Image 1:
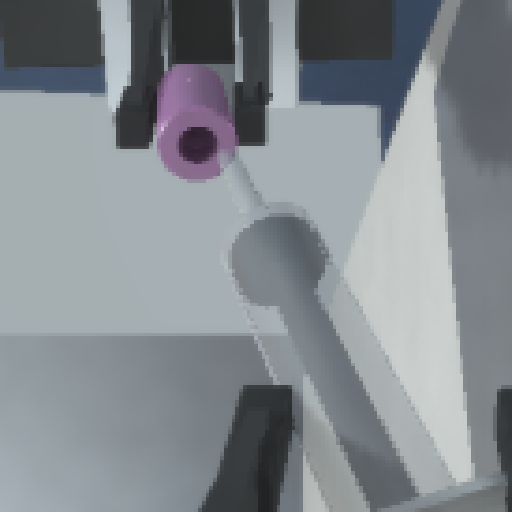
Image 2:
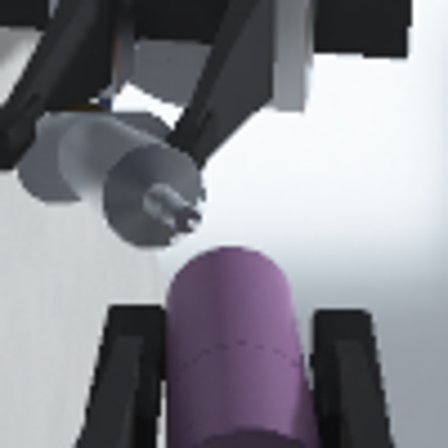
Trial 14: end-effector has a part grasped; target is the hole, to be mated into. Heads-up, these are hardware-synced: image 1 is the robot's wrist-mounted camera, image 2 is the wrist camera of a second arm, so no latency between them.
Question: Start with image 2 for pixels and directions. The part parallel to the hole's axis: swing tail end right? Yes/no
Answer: Yes
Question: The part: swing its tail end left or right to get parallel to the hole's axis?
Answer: Right
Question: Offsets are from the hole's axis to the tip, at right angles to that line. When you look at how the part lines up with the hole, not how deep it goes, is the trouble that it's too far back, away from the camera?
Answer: No
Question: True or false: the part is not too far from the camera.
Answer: True
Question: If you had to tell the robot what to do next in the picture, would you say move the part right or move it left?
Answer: I'd say move it right.
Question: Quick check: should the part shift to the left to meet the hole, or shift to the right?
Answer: It should shift to the right.
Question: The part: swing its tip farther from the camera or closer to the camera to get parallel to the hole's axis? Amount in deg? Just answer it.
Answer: Farther, 17°
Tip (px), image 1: (228, 158)
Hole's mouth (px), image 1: (197, 145)
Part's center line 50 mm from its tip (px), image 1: (327, 363)
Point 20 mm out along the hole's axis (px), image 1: (202, 182)
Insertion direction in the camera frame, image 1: [-0.24, -0.31, 0.92]
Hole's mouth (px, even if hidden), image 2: (229, 301)
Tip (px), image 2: (187, 220)
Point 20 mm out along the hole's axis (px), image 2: (221, 222)
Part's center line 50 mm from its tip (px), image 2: (123, 174)
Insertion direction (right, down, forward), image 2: [0.07, 0.30, -0.95]
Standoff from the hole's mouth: 15.7 mm
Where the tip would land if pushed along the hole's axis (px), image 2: (190, 282)
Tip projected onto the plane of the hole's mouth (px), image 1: (222, 130)
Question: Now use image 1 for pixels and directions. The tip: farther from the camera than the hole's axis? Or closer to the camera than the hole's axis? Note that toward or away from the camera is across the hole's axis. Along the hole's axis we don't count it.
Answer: Closer
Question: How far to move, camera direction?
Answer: 2.0 mm away from the camera.
